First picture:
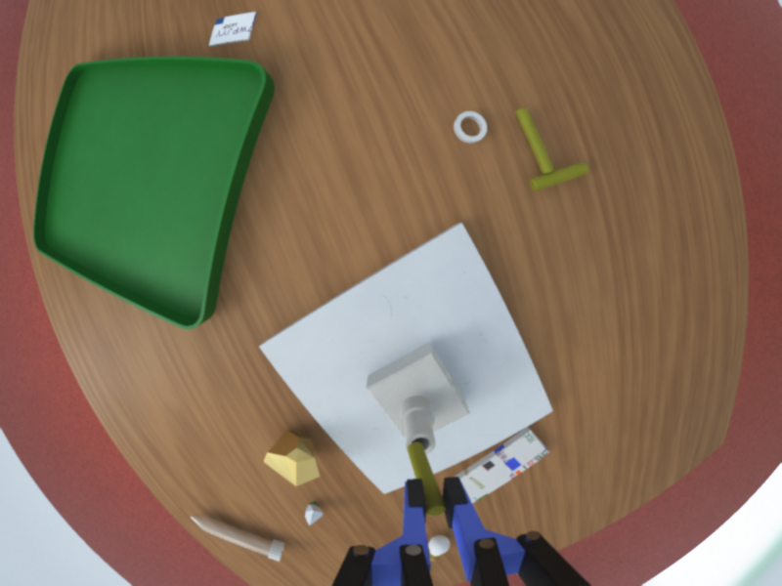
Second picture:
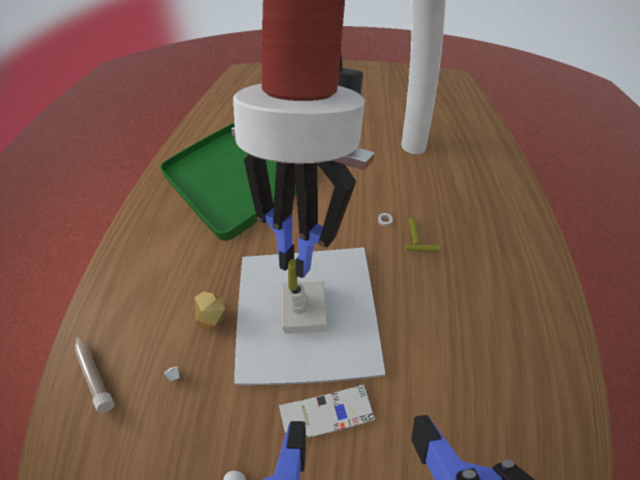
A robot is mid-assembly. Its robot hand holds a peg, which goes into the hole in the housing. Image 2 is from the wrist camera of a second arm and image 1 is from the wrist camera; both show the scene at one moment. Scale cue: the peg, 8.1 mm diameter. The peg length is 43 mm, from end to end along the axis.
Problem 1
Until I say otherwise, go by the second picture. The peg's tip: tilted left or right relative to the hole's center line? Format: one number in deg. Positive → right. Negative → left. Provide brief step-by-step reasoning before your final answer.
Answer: Tip at (292, 286)
30 mm back along its center line: (293, 270)
If it were straight, that would be at (288, 268)
The difference has a component of 4.2 px right
At about 1.22 px/mm, that's 4.2 / 1.22 = 3.4 mm
Its back end leans asin(3.4 / 30) = 7° that way, so its tip points left
Answer: -7

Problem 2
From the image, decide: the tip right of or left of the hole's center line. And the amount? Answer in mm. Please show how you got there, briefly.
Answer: Tip at (292, 286), hole at (295, 289)
Gap along the axis ≈ 2.0 mm
Pushed straight in, it lands at (292, 287)
Its miss has a component of 2.5 px left
Scale that way ≈ 1.1 px/mm
Offset = 2.5 / 1.1 = 2.3 mm
Answer: 2.3 mm left

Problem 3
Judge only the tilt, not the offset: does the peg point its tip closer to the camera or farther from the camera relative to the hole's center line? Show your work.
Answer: Tip at (292, 286)
30 mm back along its center line: (293, 270)
If it were straight, that would be at (288, 268)
The difference has a component of 2.8 px closer to the camera
At about 1.01 px/mm, that's 2.8 / 1.01 = 2.8 mm
Its back end leans asin(2.8 / 30) = 5° that way, so its tip points farther from the camera
Answer: Farther

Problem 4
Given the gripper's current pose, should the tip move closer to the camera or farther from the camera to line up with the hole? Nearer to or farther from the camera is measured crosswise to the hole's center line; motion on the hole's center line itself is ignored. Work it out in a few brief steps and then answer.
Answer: The second picture: tip at (292, 286), hole at (295, 289)
The first picture: tip at (414, 447), hole at (420, 445)
Let g be the gap along the axis, d the offset away from the second picture's camera, and s the offset to the right in the second picture
s ≈ -2.3 mm
In the second picture it looks 2.9 mm out along the axis: 0.5 g + 0.87 d + 0.01 s = 2.9
In the first picture it looks 0.9 mm out along the axis: 0.65 g - 0.63 d - 0.42 s = 0.9
Solving: g = 2.0 mm, d = 2.2 mm
Answer: Closer
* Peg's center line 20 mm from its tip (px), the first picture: (423, 474)
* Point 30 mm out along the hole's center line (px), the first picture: (425, 487)
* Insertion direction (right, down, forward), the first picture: [0.00, -0.23, 0.97]
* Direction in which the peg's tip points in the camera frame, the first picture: [-0.15, -0.22, 0.96]
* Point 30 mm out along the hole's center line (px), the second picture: (291, 271)
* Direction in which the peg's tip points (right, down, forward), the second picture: [-0.09, 0.57, 0.82]
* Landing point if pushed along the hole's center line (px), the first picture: (414, 445)

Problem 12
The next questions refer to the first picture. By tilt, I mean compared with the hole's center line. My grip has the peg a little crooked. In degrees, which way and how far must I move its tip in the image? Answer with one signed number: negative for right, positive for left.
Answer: -8°

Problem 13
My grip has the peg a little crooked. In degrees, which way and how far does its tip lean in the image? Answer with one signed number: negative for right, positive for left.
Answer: 8°

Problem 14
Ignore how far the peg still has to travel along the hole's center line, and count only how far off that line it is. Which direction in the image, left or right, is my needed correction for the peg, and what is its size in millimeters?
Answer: Right, 3.1 mm

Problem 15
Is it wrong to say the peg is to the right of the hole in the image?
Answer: Yes
